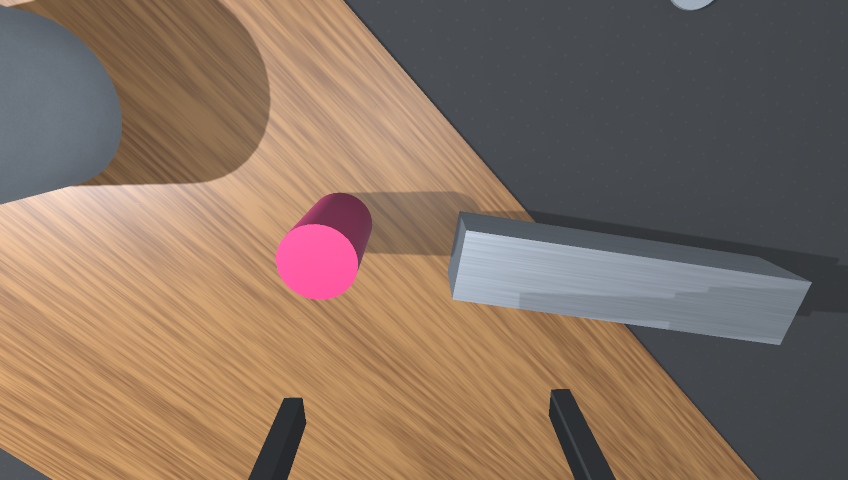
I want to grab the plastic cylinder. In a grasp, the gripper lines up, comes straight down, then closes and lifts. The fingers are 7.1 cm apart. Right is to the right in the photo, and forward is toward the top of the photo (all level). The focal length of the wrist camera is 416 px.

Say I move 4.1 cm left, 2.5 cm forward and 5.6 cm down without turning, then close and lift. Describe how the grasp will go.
It's held firmly, and lifts cleanly.

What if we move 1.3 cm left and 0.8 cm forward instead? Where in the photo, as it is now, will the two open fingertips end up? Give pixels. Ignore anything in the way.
[256, 387] and [507, 379]

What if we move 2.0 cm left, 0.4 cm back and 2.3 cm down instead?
[264, 371] and [470, 364]

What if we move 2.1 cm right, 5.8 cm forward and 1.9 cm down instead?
[375, 199] and [622, 192]

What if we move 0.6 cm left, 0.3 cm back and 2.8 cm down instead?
[308, 361] and [507, 355]

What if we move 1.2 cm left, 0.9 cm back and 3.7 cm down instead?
[300, 357] and [486, 352]

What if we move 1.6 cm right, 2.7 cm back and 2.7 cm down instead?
[373, 416] and [563, 410]
